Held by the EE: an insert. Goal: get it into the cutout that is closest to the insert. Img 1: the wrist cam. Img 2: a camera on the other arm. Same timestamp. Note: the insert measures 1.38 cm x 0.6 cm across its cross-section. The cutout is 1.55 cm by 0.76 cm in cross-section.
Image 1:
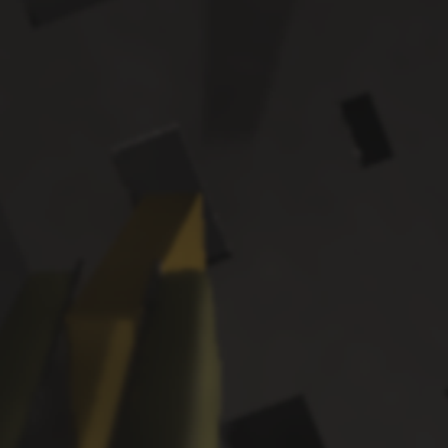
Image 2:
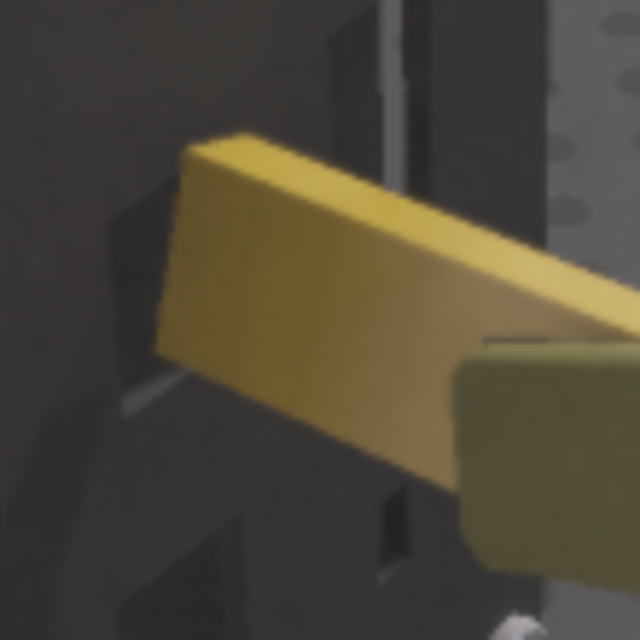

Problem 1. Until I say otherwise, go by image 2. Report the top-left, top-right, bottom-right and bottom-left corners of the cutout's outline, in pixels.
(109, 223), (190, 168), (203, 358), (126, 414)
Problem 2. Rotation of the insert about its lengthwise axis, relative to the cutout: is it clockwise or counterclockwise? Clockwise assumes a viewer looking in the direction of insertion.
Clockwise
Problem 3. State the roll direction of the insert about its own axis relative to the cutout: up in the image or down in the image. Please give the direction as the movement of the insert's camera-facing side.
Up
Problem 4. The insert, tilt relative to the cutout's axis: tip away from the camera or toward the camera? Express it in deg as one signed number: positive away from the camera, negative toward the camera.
1
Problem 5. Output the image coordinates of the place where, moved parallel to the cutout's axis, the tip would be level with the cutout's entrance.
(162, 226)
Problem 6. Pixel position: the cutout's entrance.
(158, 293)
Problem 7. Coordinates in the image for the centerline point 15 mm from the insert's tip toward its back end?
(378, 321)
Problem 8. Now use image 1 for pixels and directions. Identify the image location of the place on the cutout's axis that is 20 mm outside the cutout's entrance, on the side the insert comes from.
(136, 254)
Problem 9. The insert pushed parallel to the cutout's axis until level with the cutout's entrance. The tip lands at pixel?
(181, 247)
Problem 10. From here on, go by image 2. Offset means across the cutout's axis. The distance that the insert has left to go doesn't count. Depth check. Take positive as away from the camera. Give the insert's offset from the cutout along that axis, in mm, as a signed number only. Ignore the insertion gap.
-3
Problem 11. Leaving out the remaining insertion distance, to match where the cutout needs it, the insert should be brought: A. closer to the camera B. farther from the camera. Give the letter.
B
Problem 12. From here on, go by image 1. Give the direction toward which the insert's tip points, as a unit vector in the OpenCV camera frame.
[-0.02, -0.20, 0.98]
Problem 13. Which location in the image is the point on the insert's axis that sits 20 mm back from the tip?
(143, 320)
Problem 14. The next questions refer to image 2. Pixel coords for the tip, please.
(196, 242)
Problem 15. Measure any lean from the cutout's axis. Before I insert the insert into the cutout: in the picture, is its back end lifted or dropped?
Lifted
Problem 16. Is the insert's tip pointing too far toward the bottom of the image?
Yes
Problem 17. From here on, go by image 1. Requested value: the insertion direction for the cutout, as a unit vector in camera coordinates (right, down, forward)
[-0.02, -0.17, 0.99]
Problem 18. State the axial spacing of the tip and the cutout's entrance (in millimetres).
3
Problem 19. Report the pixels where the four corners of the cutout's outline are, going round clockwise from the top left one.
(111, 151), (176, 126), (230, 255), (166, 280)
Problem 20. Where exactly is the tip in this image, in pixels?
(176, 254)
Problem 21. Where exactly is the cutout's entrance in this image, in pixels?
(171, 204)
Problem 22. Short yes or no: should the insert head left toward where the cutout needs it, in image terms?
Yes
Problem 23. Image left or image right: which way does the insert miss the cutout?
Image right
